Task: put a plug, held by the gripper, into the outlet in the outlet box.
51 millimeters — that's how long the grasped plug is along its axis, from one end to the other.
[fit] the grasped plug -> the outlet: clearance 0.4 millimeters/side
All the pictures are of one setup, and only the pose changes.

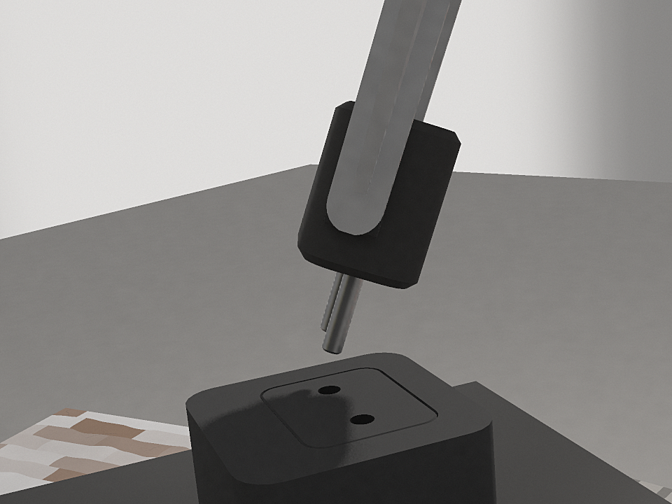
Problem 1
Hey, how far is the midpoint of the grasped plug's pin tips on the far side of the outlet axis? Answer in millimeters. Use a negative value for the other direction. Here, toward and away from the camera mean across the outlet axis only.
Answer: 8.0

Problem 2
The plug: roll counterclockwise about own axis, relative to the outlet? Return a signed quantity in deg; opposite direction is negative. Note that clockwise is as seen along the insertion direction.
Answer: -20

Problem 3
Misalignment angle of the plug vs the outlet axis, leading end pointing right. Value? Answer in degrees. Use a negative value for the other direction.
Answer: -22

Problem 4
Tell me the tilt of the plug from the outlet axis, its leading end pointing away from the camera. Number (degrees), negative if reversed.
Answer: -6

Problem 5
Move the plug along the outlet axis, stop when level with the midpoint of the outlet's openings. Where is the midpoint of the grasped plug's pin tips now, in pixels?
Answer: (334, 391)

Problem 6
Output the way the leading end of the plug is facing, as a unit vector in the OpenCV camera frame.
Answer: [-0.29, 0.95, 0.13]

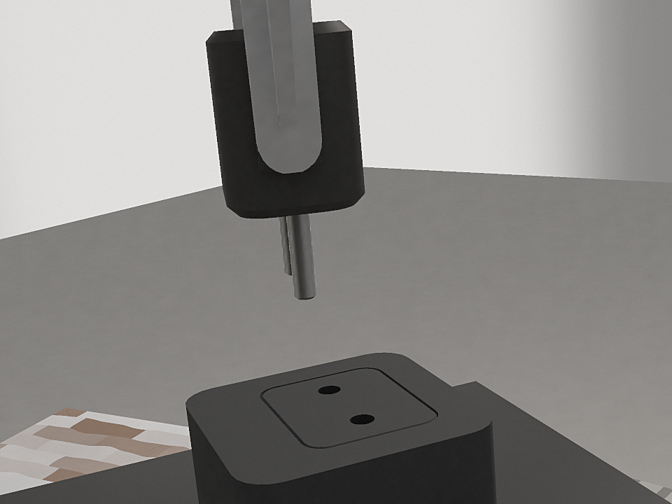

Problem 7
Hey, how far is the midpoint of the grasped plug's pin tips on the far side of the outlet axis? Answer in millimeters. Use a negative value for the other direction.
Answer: -5.8

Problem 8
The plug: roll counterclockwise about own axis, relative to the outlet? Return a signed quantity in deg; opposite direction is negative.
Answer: -13

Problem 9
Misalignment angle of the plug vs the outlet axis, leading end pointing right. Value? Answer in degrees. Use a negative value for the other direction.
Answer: 0

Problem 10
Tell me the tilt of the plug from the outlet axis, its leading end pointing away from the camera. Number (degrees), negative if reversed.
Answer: 0

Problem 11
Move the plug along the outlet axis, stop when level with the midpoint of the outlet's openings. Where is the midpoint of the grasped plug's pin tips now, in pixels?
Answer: (313, 418)

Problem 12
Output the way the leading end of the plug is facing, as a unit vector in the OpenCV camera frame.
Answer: [0.09, 0.97, 0.24]
